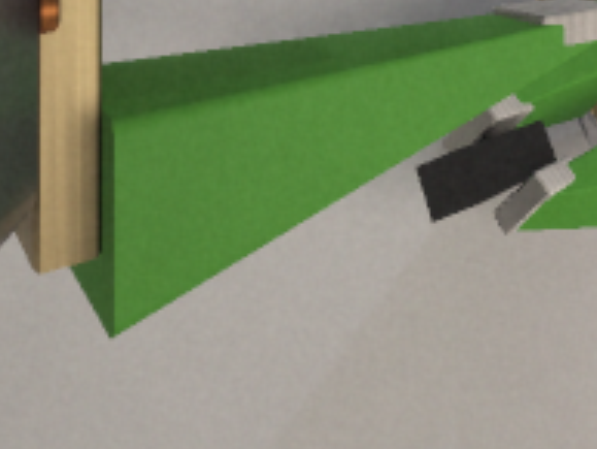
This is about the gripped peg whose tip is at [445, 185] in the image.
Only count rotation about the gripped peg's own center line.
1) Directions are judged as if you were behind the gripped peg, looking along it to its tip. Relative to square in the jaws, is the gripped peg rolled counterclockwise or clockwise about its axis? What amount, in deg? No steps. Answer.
counterclockwise, 20 degrees
